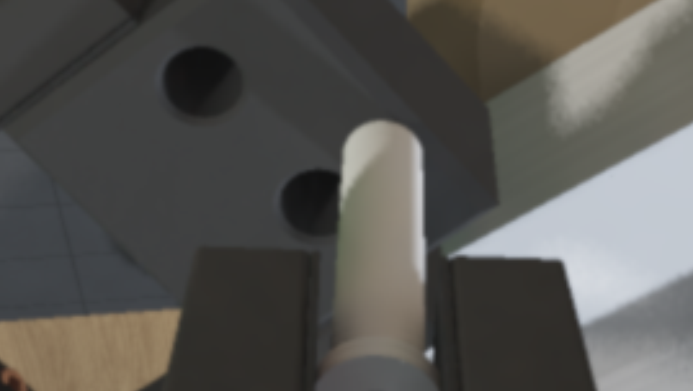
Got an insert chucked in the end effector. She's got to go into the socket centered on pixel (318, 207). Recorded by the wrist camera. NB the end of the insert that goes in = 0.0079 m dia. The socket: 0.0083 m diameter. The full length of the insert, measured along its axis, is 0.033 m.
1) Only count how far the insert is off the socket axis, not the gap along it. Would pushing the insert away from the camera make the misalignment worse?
No
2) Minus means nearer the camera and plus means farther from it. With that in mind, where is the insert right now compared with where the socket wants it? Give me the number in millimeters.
-7 mm
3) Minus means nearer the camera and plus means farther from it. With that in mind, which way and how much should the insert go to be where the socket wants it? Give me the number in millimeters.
+7 mm
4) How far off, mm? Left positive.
-6 mm
